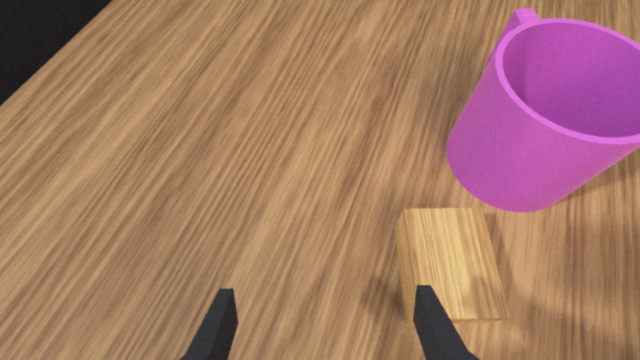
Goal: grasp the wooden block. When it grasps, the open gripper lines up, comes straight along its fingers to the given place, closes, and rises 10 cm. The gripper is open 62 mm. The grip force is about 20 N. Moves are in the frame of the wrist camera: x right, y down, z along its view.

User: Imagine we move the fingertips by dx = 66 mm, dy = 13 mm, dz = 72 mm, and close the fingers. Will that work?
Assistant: Yes.

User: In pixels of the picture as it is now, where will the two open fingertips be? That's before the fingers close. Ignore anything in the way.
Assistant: (385, 280) and (496, 278)

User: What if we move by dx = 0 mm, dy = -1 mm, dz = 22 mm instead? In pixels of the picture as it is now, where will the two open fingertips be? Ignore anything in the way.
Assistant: (249, 284) and (399, 282)

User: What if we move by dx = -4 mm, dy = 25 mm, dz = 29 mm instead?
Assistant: (243, 337) and (386, 335)

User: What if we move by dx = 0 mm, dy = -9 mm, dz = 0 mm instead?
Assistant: (236, 281) and (414, 278)

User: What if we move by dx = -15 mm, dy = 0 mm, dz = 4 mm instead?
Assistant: (197, 301) and (370, 299)

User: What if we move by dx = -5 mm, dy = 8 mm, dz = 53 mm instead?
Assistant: (253, 283) and (376, 281)

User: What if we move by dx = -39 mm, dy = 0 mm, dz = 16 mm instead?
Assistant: (146, 291) and (303, 288)

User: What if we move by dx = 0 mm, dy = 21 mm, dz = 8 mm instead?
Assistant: (241, 354) and (408, 351)
